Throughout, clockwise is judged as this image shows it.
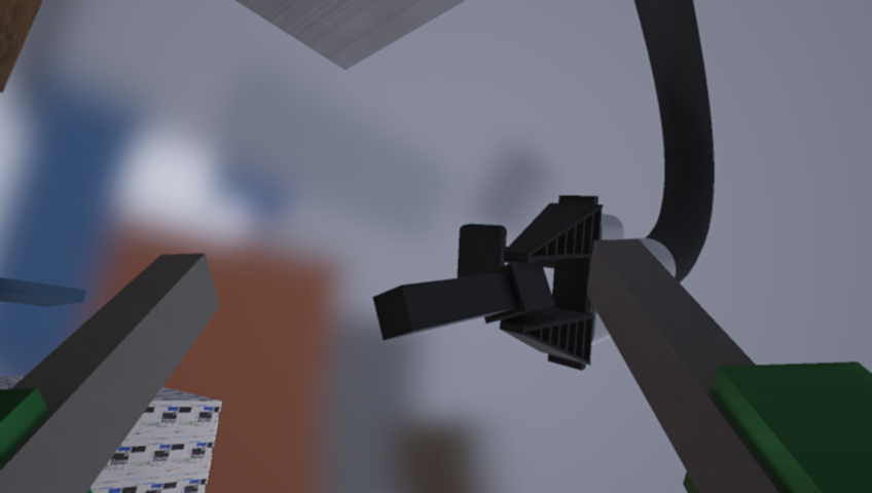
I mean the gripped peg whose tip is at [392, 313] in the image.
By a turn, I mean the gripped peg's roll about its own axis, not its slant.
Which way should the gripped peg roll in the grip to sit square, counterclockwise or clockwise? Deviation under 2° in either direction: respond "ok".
clockwise

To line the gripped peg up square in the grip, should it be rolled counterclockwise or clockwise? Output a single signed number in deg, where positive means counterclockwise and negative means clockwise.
-24
